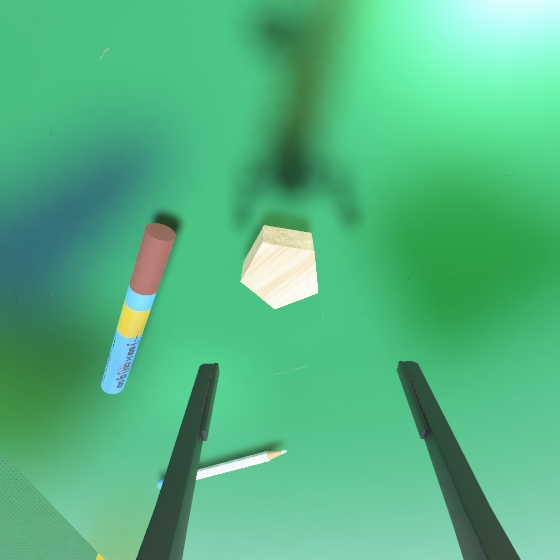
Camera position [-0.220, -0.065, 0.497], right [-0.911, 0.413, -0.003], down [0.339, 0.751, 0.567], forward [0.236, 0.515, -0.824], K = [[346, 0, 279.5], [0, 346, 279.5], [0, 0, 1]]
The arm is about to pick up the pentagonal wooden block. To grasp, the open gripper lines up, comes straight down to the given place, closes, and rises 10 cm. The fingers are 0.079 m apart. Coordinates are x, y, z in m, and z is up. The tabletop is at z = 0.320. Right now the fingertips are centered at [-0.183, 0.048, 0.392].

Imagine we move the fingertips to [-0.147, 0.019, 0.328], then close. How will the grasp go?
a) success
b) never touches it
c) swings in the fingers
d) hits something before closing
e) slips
d

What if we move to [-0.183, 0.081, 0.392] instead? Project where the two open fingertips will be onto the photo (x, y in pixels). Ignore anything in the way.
[252, 407] and [413, 406]

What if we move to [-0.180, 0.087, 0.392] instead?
[254, 416] and [411, 414]

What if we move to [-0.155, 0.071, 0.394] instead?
[192, 415] and [353, 413]

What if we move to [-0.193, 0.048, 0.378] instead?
[243, 338] and [412, 337]
